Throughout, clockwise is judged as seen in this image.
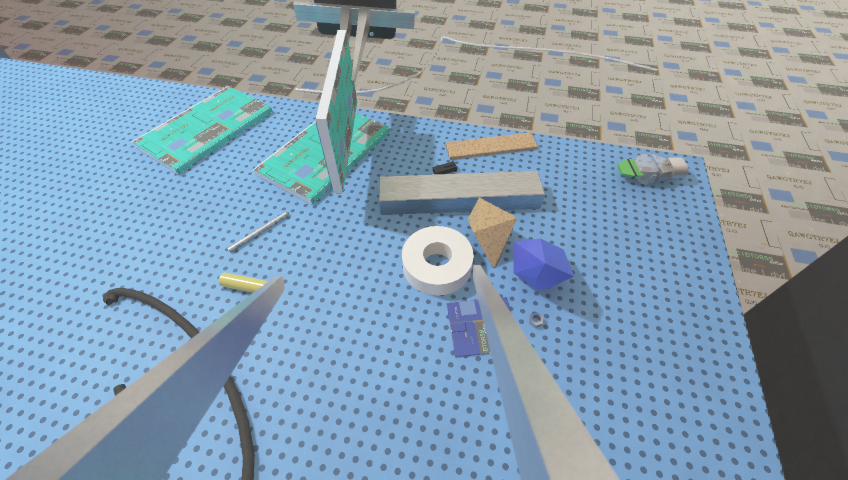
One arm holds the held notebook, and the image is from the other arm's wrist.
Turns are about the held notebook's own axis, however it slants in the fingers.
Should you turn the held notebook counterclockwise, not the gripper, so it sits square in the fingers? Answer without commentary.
No

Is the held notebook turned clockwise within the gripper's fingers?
No
